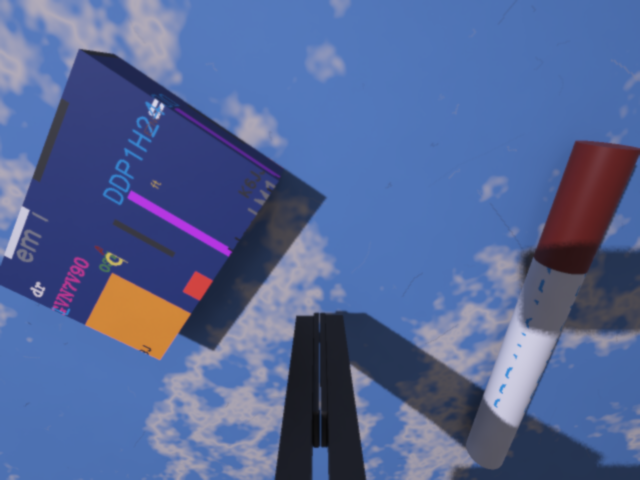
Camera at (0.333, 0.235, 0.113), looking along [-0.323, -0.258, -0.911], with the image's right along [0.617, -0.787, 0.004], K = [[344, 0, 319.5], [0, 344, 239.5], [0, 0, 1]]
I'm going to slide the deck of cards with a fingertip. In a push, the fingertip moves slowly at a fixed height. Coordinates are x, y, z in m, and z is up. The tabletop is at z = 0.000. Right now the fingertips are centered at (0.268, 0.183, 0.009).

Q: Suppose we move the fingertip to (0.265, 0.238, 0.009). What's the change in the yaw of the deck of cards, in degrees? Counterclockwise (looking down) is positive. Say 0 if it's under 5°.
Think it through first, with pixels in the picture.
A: The push goes from (319, 328) to (187, 251).
In the picture, it goes mostly left.
The center of mass is at (140, 225).
The push's line passes through the center of mass.
Pushing left, through the center of mass, slides it with almost no turn.
Answer: 0

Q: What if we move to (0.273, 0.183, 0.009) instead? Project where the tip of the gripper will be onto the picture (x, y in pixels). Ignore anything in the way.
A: (329, 318)

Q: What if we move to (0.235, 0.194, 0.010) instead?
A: (248, 368)
